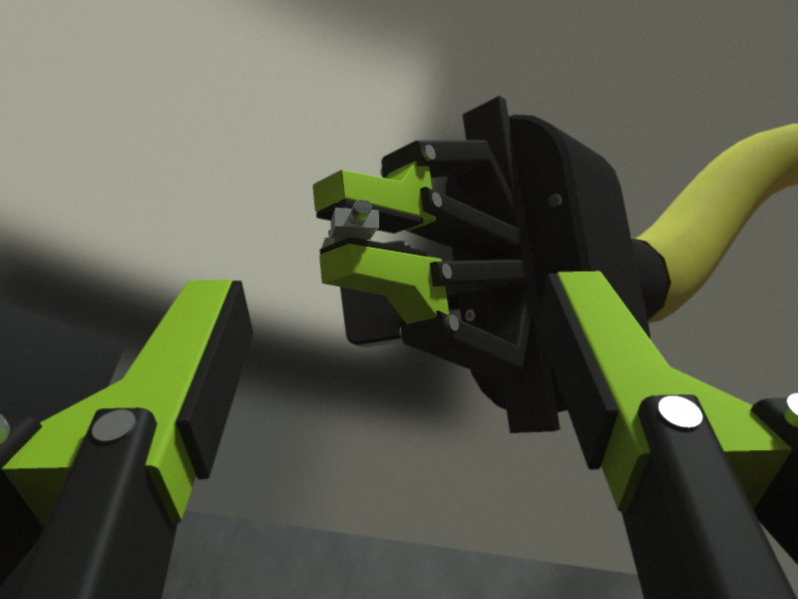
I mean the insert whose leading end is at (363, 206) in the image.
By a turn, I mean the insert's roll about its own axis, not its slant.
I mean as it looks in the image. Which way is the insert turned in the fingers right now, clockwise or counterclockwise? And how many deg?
clockwise, 5 deg
